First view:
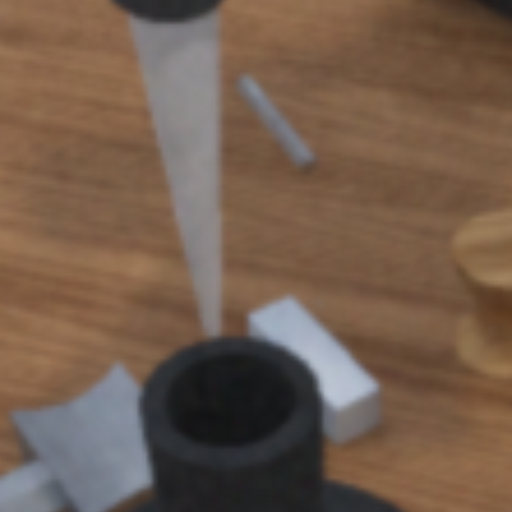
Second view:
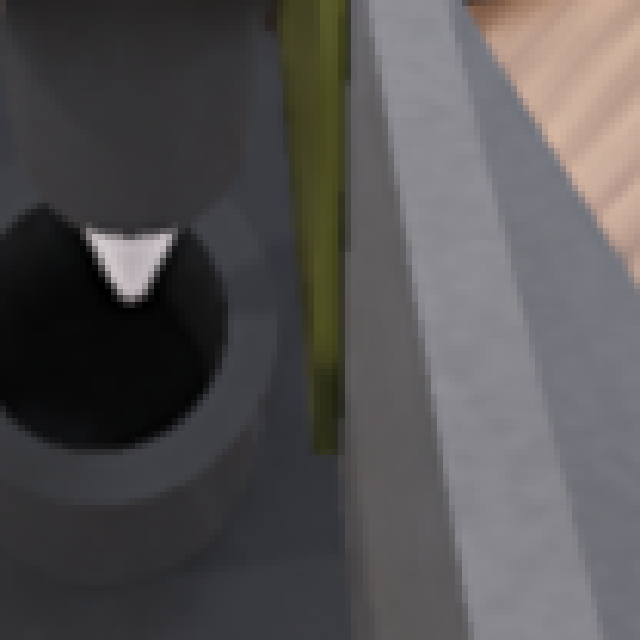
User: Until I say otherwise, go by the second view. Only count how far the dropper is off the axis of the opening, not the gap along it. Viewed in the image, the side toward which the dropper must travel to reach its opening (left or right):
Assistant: Left
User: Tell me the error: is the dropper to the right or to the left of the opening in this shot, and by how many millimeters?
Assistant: To the right, 2 millimeters
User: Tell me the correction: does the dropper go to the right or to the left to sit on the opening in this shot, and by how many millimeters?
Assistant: To the left, 2 millimeters
